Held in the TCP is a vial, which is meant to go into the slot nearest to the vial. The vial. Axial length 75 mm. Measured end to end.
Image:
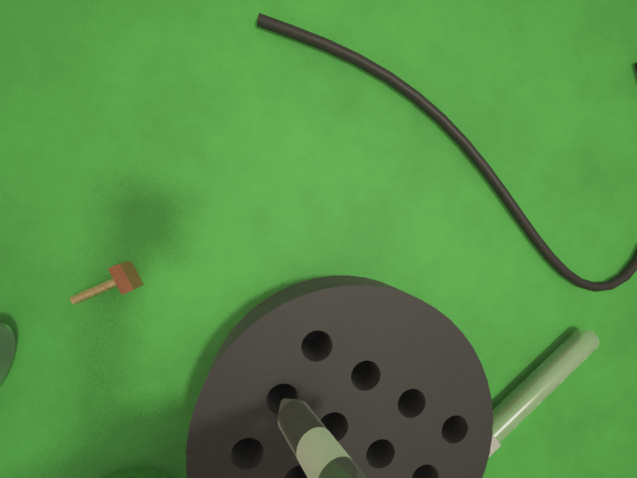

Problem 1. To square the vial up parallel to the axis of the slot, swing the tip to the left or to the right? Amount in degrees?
Right, 16 deg
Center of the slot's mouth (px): (282, 399)
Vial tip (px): (284, 402)
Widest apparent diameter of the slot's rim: 33 px
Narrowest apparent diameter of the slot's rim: 30 px
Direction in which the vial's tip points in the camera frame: [-0.44, -0.03, 0.90]
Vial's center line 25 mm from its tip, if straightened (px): (287, 434)
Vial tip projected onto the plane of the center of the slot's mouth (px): (283, 400)
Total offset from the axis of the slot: 0.8 mm
